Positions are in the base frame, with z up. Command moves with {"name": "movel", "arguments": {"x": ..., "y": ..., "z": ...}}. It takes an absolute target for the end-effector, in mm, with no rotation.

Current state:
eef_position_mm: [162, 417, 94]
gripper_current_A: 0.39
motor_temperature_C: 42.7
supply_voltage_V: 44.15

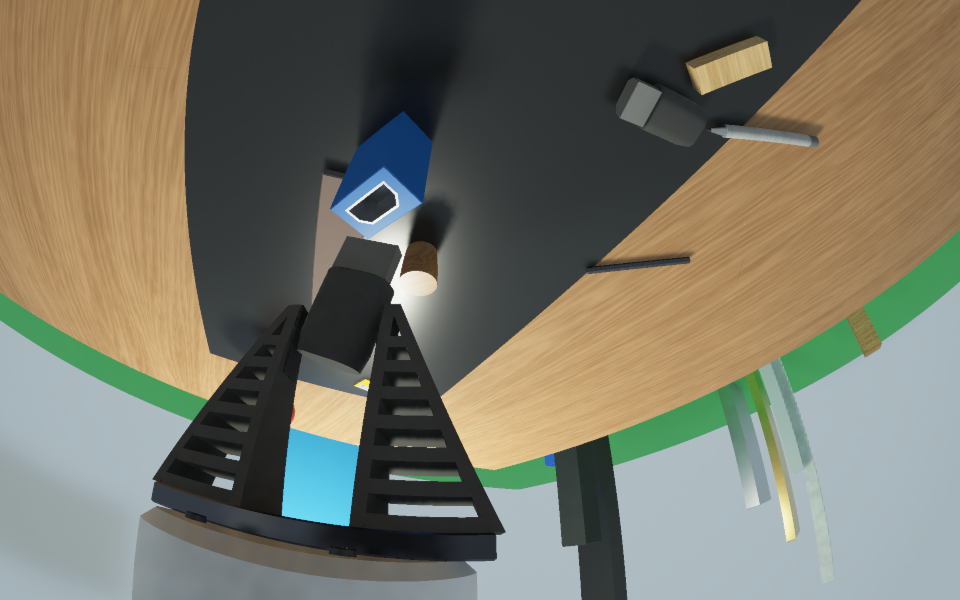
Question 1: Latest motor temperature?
42.7 C
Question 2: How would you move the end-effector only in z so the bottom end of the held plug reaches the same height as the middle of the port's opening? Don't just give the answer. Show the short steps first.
Now at [162, 417, 94]
Move by [0, 0, -23]
x: 162 + 0 = 162
y: 417 + 0 = 417
z: 94 - 23 = 71
Answer: {"name": "movel", "arguments": {"x": 162, "y": 417, "z": 71}}
